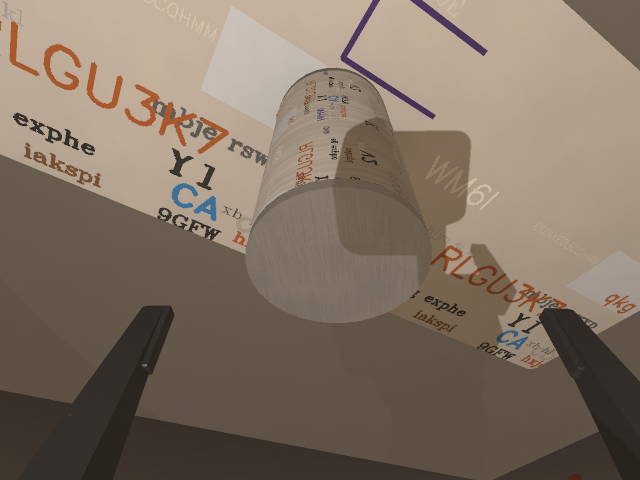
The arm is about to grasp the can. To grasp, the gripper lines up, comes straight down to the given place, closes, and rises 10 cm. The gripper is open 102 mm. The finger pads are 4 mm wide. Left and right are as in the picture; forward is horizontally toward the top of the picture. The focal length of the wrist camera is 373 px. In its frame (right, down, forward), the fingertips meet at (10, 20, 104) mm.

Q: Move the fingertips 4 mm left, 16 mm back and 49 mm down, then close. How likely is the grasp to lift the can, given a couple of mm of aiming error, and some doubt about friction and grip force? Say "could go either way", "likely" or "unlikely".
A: likely

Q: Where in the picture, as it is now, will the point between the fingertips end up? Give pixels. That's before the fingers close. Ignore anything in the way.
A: (336, 241)

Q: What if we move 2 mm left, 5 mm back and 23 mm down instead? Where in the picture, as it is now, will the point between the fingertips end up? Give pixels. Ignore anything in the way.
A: (344, 265)

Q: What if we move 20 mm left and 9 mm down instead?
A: (288, 286)

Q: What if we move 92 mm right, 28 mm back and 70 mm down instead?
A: (539, 231)

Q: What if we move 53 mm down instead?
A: (347, 202)
